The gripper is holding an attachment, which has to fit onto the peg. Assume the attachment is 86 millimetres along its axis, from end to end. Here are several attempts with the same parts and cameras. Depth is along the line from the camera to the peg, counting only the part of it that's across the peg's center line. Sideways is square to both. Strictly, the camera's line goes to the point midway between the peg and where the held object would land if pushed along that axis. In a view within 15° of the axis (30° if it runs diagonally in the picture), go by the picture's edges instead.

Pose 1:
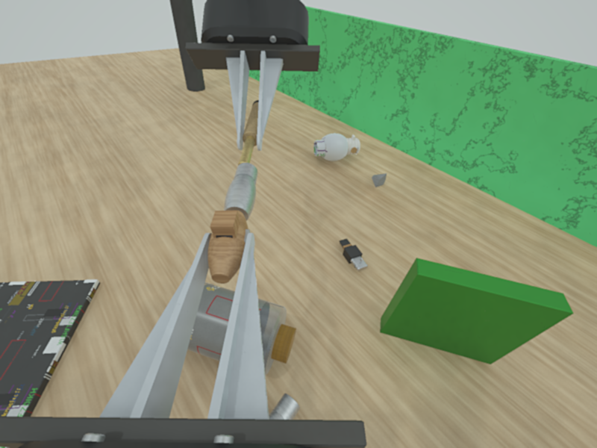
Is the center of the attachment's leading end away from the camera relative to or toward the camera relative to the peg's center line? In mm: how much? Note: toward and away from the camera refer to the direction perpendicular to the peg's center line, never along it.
4.2 mm toward

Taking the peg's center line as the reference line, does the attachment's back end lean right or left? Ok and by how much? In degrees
0°

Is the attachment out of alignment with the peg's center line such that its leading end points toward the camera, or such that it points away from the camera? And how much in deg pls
0°

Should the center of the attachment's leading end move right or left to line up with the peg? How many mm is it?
3.5 mm left

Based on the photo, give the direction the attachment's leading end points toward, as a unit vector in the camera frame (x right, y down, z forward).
[0.01, -0.72, 0.70]

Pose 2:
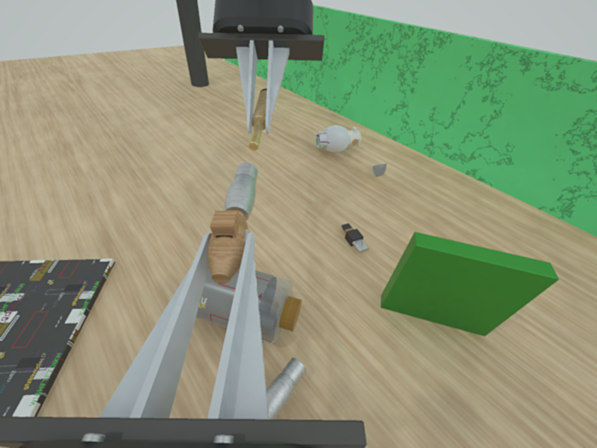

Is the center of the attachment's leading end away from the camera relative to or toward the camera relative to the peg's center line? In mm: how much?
0.0 mm

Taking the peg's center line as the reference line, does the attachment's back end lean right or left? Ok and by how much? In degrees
0°

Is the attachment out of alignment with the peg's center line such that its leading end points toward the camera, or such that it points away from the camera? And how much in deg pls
0°

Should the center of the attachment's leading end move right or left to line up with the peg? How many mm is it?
0.0 mm

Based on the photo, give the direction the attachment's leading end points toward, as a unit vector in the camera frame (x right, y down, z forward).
[0.01, -0.72, 0.70]

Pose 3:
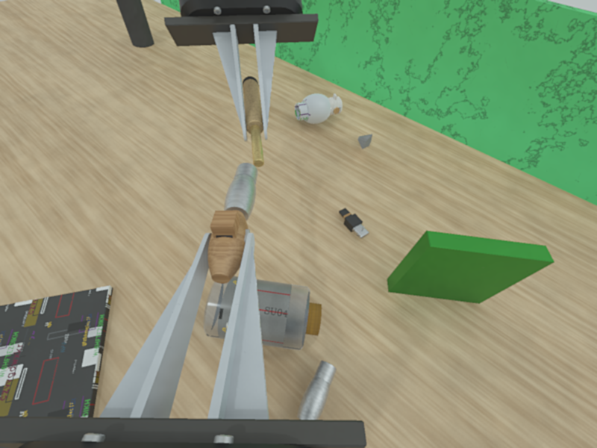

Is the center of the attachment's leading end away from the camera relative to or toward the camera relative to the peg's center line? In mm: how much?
1.0 mm away

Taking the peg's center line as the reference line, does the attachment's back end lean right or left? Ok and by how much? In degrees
10° left

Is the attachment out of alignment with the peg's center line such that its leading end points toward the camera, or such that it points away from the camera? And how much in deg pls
10° away

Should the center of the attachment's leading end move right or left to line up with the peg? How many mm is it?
8.3 mm right

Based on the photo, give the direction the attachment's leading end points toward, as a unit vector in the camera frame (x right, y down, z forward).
[0.01, -0.72, 0.70]

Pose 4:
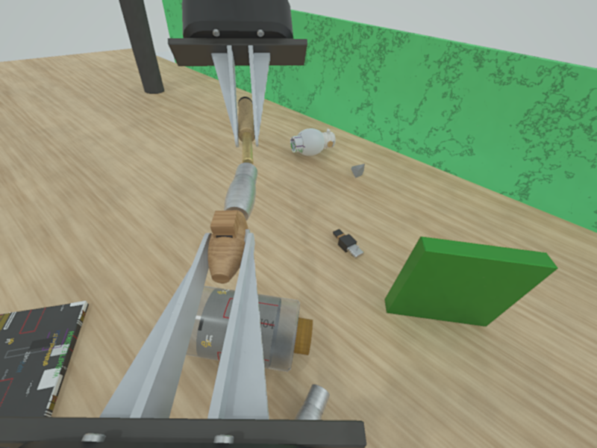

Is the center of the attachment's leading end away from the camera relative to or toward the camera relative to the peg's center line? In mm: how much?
1.3 mm away

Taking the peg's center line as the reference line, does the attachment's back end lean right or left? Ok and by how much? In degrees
9° left

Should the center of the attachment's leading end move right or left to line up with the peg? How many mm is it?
0.6 mm right

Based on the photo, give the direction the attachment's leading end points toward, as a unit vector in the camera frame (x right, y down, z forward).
[0.01, -0.72, 0.70]

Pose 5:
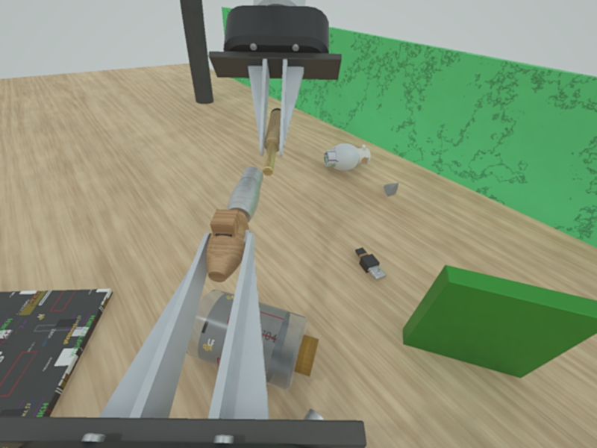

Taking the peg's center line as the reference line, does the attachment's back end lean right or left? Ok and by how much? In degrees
3° left

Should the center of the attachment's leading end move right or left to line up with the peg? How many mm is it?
9.3 mm right

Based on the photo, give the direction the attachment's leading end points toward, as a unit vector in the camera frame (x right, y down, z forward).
[0.07, -0.67, 0.74]

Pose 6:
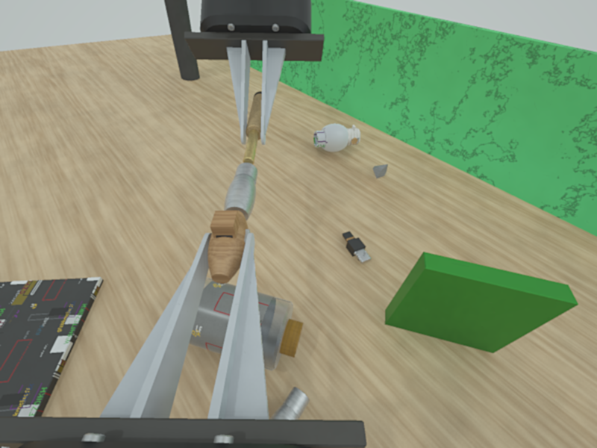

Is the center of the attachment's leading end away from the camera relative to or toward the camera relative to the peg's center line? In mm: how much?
1.3 mm away

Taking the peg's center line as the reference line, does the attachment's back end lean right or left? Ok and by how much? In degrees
2° left

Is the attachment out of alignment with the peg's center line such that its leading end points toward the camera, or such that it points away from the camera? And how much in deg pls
2° away

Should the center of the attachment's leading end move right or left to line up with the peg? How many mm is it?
0.5 mm left

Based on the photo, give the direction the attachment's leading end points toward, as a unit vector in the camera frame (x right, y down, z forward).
[0.01, -0.72, 0.70]

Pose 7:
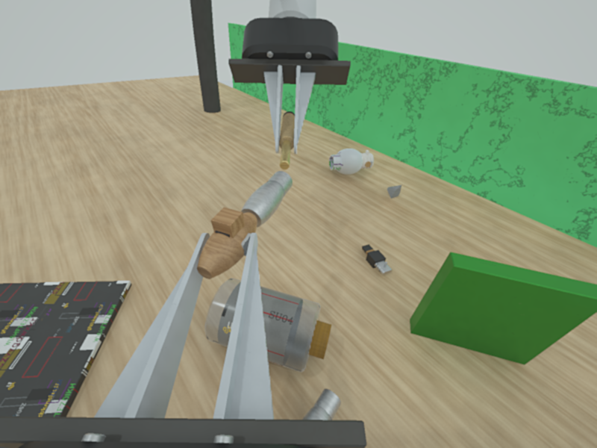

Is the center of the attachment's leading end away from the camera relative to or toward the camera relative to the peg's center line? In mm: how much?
3.4 mm toward

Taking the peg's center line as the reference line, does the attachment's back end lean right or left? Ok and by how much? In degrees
22° left

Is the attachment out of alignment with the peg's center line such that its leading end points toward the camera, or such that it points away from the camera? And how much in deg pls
4° toward

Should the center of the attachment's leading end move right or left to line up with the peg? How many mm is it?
0.1 mm left

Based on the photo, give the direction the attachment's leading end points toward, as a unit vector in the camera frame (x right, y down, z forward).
[0.39, -0.61, 0.69]

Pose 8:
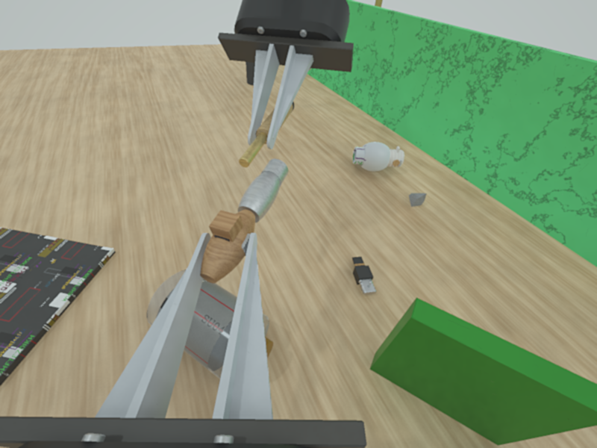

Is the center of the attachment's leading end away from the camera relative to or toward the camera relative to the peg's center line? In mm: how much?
15.4 mm toward

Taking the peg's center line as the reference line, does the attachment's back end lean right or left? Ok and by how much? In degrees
1° left

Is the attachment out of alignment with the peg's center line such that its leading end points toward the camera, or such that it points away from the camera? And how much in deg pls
8° toward

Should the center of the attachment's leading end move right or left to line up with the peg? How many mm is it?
20.6 mm left

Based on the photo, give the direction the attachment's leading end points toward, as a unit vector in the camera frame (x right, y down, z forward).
[0.34, -0.73, 0.58]
